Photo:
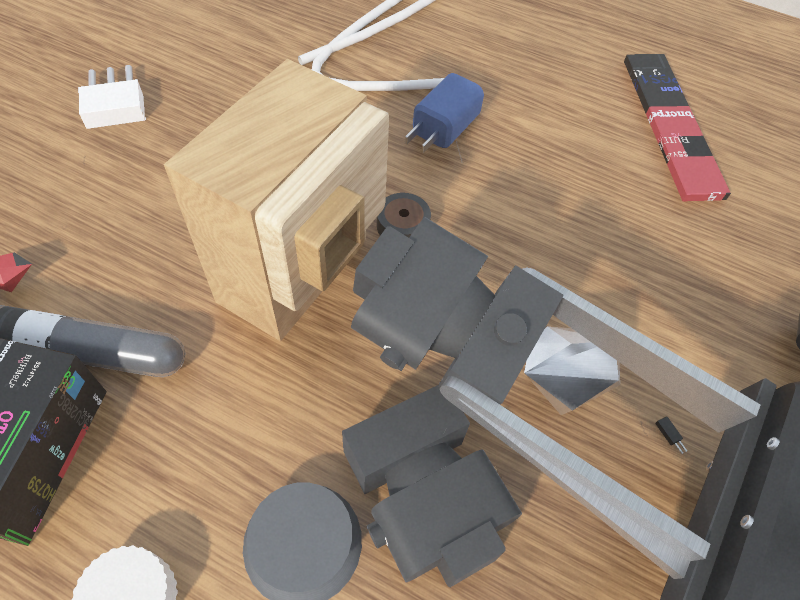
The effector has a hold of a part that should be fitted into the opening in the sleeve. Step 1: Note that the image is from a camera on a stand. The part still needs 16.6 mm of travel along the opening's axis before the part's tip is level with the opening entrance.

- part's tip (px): [369, 259]
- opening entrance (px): [343, 245]
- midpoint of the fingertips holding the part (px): [483, 325]
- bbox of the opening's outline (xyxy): [325, 209, 359, 280]
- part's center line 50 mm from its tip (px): [471, 323]
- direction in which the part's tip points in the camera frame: [-0.84, -0.53, 0.09]
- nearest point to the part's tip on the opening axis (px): [375, 262]
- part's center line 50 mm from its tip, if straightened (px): [474, 315]
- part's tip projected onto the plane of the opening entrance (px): [336, 241]
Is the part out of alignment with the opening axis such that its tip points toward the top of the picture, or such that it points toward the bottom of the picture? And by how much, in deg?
up, 4.0°
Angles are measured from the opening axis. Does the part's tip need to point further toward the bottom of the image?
Yes
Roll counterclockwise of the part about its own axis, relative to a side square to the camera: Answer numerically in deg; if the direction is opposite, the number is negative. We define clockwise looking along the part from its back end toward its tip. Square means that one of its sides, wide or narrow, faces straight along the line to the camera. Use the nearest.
-22.7
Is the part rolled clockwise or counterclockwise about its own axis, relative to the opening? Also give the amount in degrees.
counterclockwise, 7.7°
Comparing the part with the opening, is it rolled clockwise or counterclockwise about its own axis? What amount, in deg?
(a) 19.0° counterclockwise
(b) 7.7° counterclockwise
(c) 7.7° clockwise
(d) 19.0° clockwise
b
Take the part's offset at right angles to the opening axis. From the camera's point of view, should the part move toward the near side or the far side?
Toward the far side.
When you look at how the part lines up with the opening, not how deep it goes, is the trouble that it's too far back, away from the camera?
No
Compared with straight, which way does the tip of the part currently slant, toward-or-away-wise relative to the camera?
Toward the camera
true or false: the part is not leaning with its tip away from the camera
true
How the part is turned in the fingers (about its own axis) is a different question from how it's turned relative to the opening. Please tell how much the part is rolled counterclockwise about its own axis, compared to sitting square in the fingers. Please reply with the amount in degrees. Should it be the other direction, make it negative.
+7.5
